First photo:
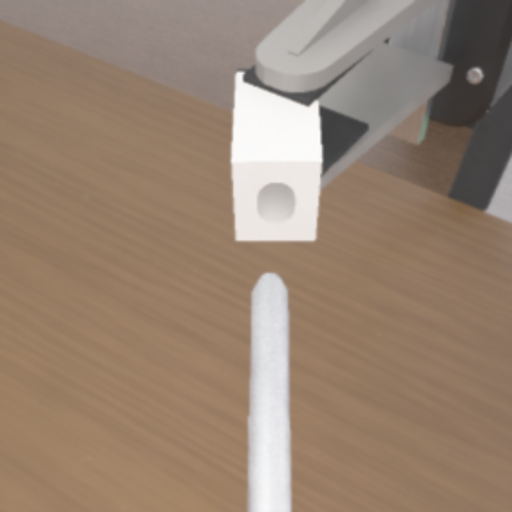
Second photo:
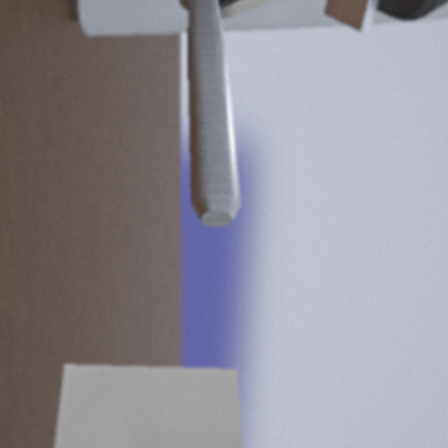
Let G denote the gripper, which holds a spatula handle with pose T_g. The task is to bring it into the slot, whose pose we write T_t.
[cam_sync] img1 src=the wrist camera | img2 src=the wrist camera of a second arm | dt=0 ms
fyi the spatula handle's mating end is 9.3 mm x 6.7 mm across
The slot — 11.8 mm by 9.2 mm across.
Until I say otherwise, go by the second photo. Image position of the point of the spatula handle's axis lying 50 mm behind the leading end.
[206, 61]

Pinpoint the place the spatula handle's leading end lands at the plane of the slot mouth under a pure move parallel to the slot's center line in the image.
[228, 410]

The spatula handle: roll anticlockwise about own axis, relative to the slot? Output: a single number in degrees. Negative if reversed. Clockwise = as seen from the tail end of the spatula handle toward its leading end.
0

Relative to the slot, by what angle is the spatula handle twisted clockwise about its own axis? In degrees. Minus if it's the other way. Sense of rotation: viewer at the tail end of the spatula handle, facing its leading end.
0

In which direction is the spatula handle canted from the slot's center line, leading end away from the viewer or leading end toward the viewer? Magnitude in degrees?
0 degrees

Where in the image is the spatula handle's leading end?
[216, 219]

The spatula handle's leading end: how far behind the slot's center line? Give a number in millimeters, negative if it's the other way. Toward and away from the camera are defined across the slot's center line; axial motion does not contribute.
2

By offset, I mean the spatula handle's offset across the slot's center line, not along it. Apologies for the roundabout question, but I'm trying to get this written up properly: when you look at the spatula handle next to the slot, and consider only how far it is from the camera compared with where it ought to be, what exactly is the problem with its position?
It's too far from the camera

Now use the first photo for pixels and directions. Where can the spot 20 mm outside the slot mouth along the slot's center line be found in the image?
[276, 263]

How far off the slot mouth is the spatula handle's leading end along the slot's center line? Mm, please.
38 mm

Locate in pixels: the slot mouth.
[276, 203]

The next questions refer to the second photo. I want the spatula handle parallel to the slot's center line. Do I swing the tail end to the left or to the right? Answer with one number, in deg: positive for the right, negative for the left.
0

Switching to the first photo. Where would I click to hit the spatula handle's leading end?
[270, 283]

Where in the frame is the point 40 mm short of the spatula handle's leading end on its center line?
[269, 466]

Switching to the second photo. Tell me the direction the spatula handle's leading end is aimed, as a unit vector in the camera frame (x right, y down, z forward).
[-0.03, 0.73, -0.68]

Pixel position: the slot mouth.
[149, 403]

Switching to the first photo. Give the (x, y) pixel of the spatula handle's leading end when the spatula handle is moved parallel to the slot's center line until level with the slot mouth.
[270, 161]

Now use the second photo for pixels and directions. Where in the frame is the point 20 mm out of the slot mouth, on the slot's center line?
[152, 290]
